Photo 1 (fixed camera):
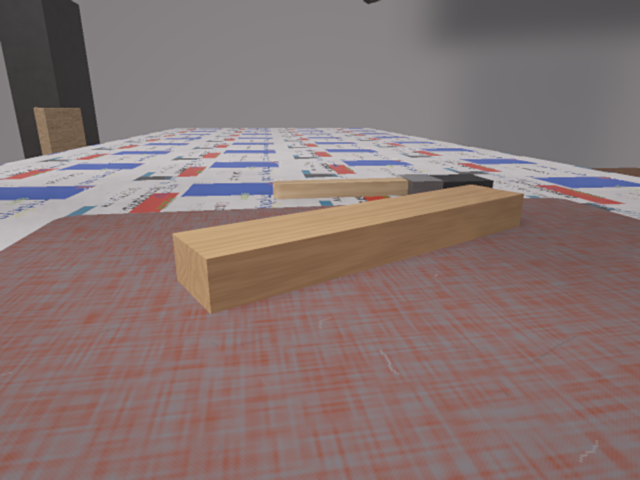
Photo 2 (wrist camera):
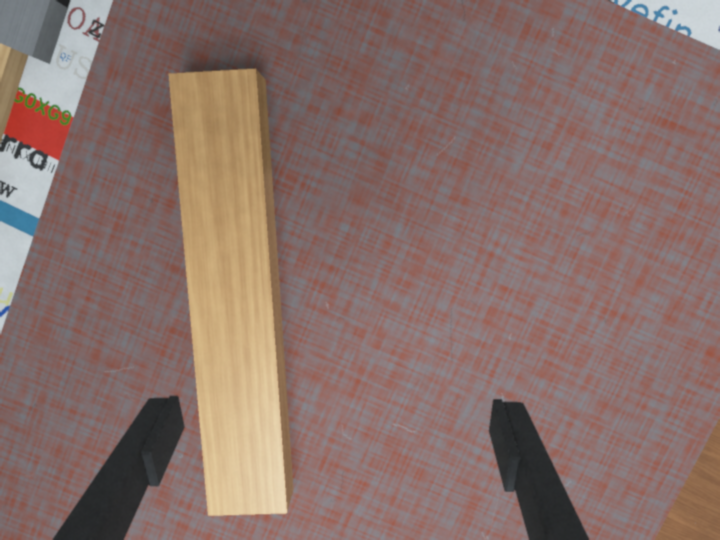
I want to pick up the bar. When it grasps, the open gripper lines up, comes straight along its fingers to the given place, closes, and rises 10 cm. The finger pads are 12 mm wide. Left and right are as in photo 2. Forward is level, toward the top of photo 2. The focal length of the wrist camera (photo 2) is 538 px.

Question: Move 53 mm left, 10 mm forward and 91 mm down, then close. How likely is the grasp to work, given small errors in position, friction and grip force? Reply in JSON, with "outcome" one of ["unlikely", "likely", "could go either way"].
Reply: {"outcome": "could go either way"}

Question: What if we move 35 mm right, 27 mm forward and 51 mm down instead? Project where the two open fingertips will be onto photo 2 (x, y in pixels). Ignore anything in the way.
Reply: (326, 284) and (561, 286)

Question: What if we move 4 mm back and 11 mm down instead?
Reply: (195, 409) and (481, 412)

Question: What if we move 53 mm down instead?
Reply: (232, 356) and (459, 358)

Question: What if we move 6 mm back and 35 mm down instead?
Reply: (219, 387) and (467, 389)

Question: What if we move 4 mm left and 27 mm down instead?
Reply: (199, 378) and (459, 381)
